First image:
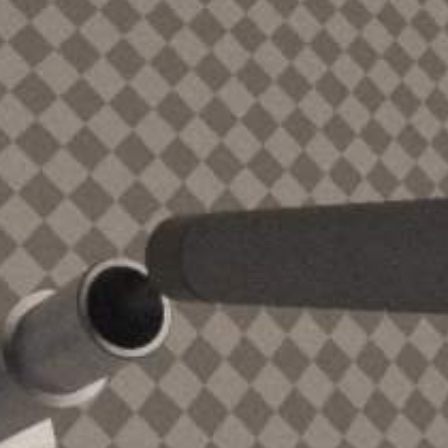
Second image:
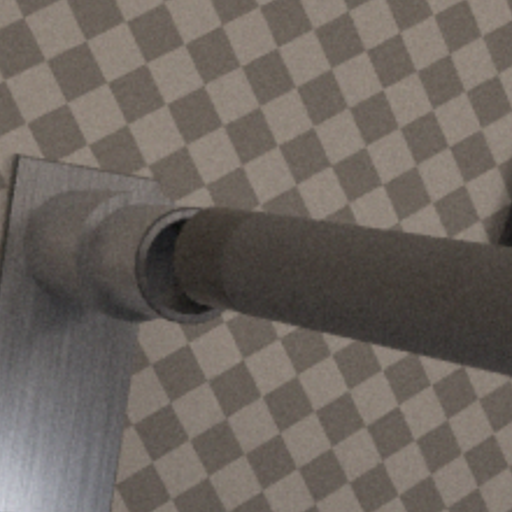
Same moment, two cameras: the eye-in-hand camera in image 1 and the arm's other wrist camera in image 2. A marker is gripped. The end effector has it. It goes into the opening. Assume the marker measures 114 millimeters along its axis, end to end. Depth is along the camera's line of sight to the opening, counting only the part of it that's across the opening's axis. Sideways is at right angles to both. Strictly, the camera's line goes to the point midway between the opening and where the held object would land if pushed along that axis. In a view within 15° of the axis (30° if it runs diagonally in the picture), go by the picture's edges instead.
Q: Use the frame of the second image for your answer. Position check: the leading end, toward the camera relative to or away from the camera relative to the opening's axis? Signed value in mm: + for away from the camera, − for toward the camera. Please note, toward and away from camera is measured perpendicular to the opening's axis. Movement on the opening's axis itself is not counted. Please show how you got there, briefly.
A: The second image: leading end at (210, 255), opening at (192, 266)
The first image: leading end at (179, 258), opening at (126, 307)
Let g be the gap along the axis, d the offset away from the second image's camera, and s the offset downward in the second image
s ≈ -1.9 mm
In the second image it looks 2.1 mm out along the axis: 0.32 g + 0.95 d + 0.01 s = 2.1
In the first image it looks 10.5 mm out along the axis: 0.52 g - 0.3 d - 0.8 s = 10.5
Solving: g = 15.5 mm, d = -3.0 mm
Final answer: -3.0

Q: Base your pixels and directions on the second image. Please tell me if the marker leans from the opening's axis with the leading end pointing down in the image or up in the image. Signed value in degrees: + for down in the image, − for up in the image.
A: -1

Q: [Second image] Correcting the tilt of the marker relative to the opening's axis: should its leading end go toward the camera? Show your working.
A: If it were straight, the marker would be seen about 19° from end-on
It's seen about 36° from end-on
Its tail end leans 36 - 19 = 17° away from the camera, so its leading end points toward the camera
Final answer: No
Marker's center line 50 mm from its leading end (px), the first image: (399, 256)
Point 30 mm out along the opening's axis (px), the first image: (223, 249)
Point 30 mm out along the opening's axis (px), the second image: (270, 279)
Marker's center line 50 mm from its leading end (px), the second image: (492, 308)
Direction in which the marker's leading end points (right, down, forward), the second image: [-0.64, -0.15, 0.75]
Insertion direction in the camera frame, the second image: [-0.40, -0.10, 0.91]
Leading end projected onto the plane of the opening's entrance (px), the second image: (174, 249)
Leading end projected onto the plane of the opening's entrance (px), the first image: (132, 287)
